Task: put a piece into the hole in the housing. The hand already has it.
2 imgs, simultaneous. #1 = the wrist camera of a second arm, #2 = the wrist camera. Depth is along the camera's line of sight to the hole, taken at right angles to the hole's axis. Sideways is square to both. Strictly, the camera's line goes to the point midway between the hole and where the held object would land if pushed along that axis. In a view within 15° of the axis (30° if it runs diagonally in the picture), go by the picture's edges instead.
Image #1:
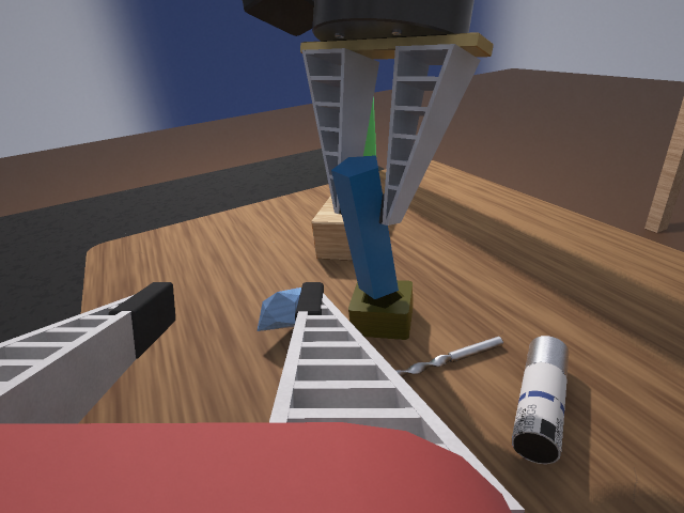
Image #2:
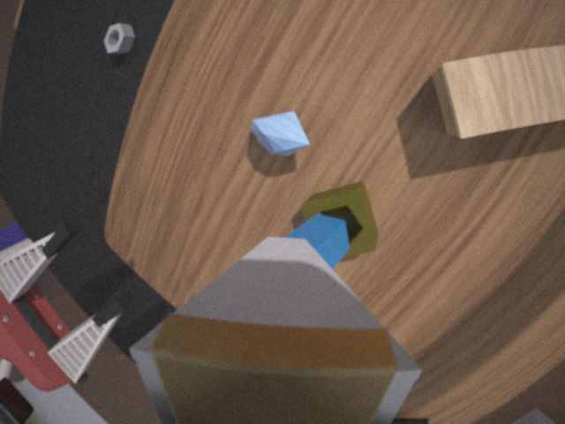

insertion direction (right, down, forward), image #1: [0.09, 0.86, 0.50]
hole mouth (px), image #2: (338, 227)
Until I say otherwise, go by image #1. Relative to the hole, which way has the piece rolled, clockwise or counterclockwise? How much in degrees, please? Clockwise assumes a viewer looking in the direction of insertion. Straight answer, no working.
clockwise, 24°
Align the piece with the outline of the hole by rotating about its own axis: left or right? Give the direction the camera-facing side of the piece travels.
right
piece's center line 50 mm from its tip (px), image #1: (367, 221)
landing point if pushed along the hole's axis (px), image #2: (332, 228)
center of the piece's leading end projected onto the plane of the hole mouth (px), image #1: (380, 298)
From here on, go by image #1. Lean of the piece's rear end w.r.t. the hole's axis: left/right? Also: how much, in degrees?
left, 6°
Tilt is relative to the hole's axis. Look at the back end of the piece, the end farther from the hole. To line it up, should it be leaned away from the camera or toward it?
Away
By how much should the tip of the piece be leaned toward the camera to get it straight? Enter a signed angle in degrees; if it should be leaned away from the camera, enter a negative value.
6°
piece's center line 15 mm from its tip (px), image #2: (318, 244)
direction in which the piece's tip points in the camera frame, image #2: [0.48, -0.26, 0.84]
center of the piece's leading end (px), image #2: (328, 235)
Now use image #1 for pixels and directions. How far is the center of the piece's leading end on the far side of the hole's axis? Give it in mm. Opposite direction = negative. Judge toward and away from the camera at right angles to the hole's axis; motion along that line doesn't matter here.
-4.1
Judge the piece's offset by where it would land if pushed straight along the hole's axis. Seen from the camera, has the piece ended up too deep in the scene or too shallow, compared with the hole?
Too shallow
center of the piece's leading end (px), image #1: (379, 285)
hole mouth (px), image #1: (381, 295)
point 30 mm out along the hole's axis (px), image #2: (328, 248)
